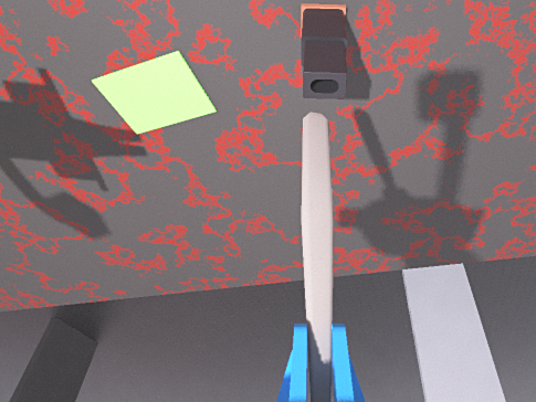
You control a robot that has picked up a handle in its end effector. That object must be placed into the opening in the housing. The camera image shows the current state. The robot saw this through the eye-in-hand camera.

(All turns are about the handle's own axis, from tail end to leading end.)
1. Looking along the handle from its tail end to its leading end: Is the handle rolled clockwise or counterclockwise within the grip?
clockwise

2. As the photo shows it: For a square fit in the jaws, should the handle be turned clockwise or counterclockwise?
counterclockwise

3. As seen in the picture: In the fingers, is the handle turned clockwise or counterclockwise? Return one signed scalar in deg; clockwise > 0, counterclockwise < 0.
13

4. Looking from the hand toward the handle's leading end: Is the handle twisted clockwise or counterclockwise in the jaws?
clockwise
